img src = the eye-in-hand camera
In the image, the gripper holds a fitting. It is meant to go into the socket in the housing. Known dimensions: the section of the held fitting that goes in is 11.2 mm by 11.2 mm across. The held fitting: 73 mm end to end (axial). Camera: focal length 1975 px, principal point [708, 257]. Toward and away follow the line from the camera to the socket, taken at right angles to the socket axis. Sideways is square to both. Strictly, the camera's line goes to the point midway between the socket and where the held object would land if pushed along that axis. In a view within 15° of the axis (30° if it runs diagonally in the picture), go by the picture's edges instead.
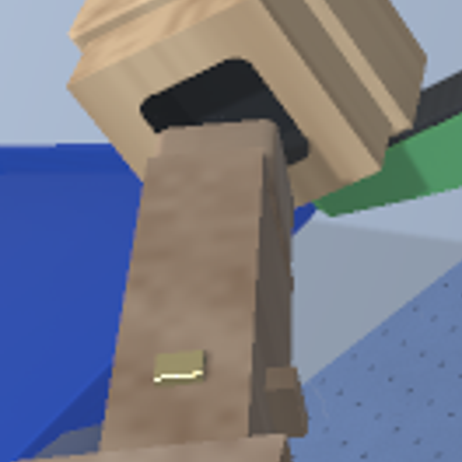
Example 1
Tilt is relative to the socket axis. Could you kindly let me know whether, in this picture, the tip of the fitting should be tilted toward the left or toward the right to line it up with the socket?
The tip should be tilted toward the right.
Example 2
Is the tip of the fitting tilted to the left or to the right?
The tip is tilted to the left.
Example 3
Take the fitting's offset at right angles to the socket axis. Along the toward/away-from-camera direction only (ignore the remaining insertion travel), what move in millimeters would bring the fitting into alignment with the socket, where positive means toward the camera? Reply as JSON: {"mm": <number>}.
{"mm": 1}
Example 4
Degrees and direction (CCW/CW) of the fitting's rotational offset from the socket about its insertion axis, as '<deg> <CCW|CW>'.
25 CW
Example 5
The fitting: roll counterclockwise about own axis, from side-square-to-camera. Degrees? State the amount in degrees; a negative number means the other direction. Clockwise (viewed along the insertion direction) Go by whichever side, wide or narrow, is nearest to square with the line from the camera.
14
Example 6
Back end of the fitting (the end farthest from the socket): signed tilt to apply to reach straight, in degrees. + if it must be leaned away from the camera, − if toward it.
-3°
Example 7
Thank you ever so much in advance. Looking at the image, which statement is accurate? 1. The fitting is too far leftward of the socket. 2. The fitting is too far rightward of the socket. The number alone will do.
2
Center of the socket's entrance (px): [225, 129]
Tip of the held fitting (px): [227, 167]
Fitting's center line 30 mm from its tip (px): [207, 391]
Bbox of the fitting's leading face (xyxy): [159, 118, 292, 214]
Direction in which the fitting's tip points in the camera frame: [-0.12, -0.67, 0.73]
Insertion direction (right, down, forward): [-0.01, -0.58, 0.81]
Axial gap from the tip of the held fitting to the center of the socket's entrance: 5 mm
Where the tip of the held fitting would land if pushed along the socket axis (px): [236, 142]
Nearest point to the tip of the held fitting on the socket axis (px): [216, 154]
